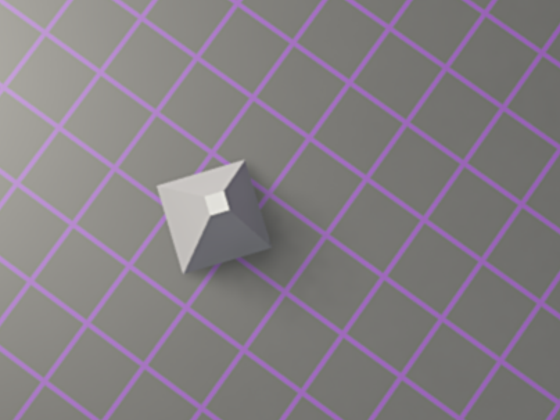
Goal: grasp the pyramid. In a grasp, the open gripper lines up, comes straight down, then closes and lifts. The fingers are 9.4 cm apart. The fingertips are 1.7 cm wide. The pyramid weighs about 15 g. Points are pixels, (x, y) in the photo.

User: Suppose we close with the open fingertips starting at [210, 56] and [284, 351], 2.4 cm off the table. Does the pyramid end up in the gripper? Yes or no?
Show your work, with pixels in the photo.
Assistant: Way in: clear.
The fingers overlap it by 2.0 cm from their tips.
Width at the pads: 1.6 cm
Once gripped, the pads press on it about 15° from head-on.
Weight: about 15 g
Center of mass: [214, 213], 0.5 cm horizontally from the middle of where it's gripped
The pads can hold that.
Answer: Yes
